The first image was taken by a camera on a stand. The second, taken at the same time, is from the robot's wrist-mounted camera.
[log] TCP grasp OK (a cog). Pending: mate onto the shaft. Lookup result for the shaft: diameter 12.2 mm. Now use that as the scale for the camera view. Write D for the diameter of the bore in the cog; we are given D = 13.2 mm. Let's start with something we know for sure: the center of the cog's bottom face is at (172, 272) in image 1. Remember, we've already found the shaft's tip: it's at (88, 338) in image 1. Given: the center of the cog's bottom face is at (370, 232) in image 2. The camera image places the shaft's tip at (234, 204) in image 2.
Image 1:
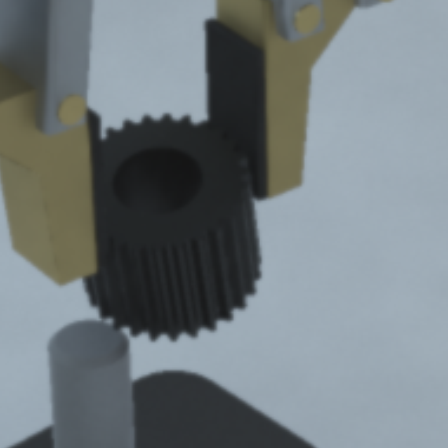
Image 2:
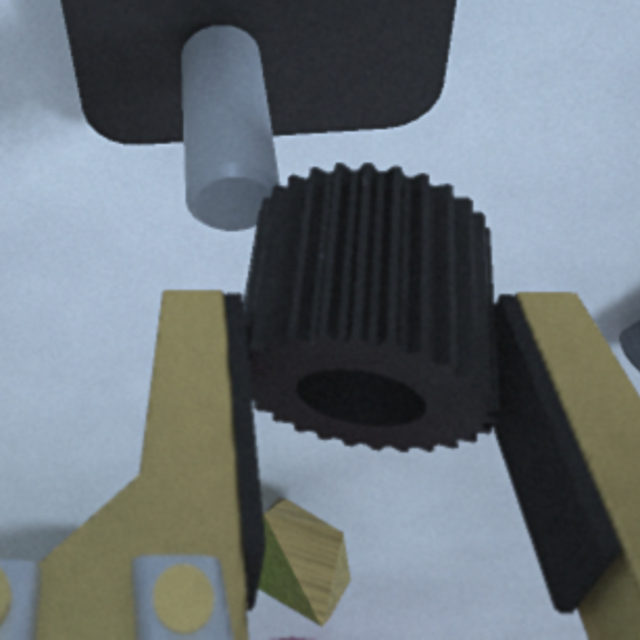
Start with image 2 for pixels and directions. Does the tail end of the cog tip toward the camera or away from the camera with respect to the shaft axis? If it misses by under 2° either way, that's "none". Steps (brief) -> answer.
If it were straight, the cog would be seen about 50° from end-on
It's seen about 56° from end-on
Its tail end leans 56 - 50 = 6° away from the camera, so its leading end points toward the camera
So: away
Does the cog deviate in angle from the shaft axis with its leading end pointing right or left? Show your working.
Leading end at (370, 232)
20 mm back along its center line: (360, 393)
If it were straight, that would be at (409, 382)
The difference has a component of 49.6 px left
At about 9.94 px/mm, that's 49.6 / 9.94 = 5.0 mm
Its tail end leans asin(5.0 / 20) = 14° that way, so its leading end points right
So: right
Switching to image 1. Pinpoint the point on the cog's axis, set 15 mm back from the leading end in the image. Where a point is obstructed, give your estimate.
(161, 206)
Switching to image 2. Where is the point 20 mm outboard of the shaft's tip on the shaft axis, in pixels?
(247, 342)
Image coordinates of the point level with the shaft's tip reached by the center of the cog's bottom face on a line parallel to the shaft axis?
(362, 202)
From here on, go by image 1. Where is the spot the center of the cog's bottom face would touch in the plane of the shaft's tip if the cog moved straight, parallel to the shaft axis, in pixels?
(173, 299)
